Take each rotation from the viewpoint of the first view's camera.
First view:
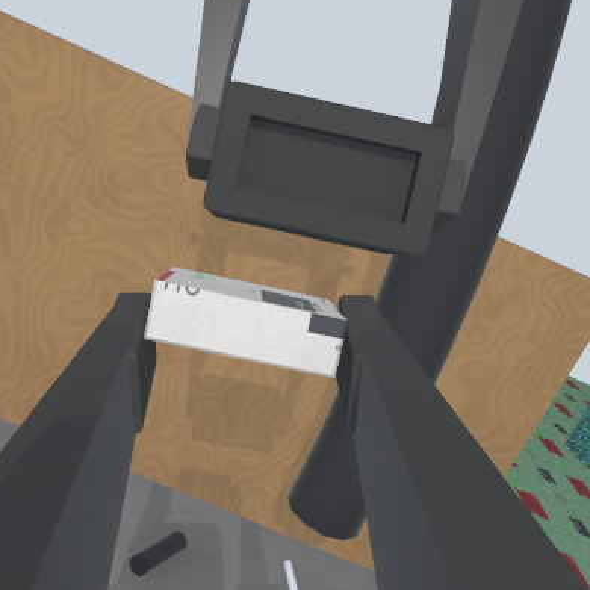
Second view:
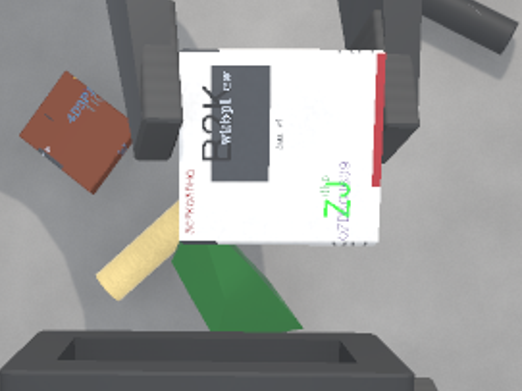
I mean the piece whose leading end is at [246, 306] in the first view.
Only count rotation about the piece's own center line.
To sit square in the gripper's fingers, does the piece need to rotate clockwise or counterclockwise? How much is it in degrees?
11 degrees counterclockwise
